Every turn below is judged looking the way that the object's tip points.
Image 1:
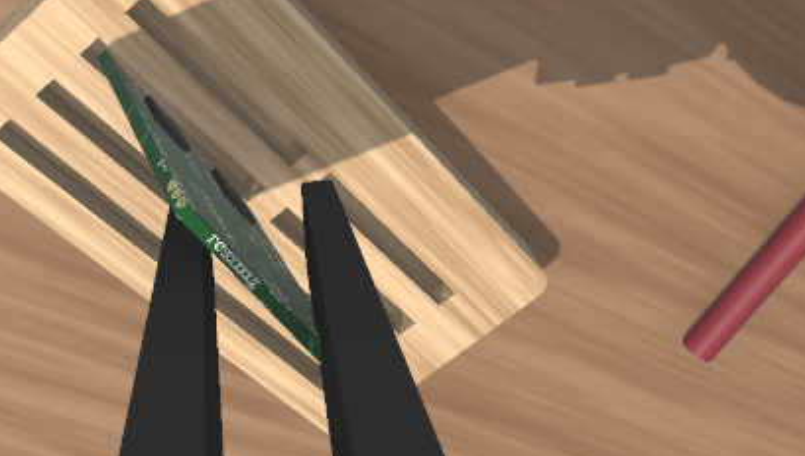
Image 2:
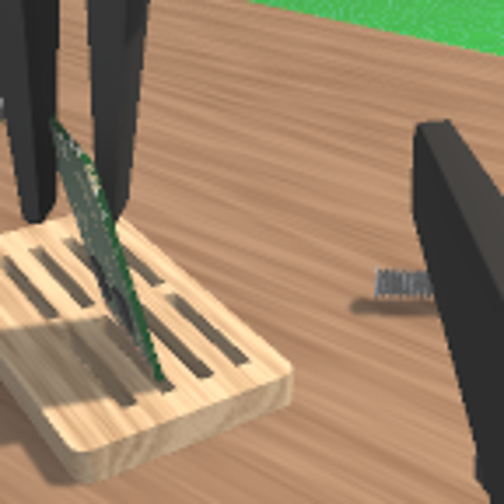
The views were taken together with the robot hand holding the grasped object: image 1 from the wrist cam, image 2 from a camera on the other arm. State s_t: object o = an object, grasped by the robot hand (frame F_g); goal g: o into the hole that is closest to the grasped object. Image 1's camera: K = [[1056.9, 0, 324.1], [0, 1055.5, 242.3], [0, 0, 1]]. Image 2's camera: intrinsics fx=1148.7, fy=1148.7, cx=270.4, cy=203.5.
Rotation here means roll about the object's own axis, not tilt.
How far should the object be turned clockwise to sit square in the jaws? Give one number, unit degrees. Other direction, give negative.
+33

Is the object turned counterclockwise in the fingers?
yes

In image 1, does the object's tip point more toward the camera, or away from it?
away
